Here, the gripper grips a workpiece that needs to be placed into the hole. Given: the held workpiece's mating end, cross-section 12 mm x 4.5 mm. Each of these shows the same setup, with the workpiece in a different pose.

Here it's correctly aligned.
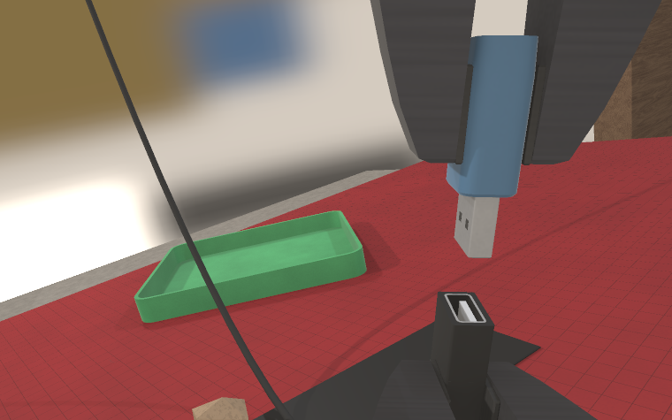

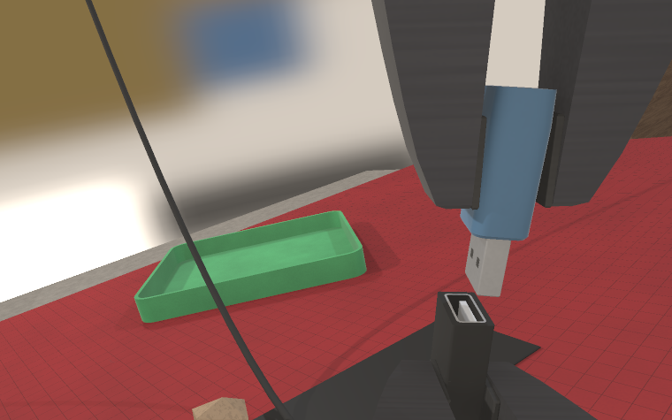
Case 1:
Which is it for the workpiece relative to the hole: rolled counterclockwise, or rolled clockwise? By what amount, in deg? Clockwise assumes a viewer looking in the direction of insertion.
Clockwise, 2°
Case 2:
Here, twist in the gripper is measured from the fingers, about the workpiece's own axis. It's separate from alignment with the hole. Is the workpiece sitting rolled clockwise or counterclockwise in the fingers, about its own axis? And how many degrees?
Clockwise, 3°
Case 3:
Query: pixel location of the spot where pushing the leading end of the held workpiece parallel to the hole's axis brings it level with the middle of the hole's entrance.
(478, 308)

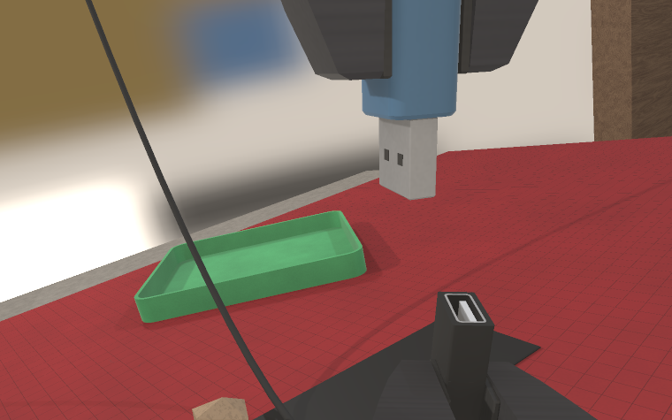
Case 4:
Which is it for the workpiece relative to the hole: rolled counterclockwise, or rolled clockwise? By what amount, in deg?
Counterclockwise, 18°
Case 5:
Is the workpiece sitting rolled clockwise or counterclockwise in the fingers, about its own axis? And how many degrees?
0°
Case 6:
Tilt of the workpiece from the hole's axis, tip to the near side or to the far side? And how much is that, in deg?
Far side, 1°
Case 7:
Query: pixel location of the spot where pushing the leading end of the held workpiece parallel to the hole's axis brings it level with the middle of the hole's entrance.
(395, 338)
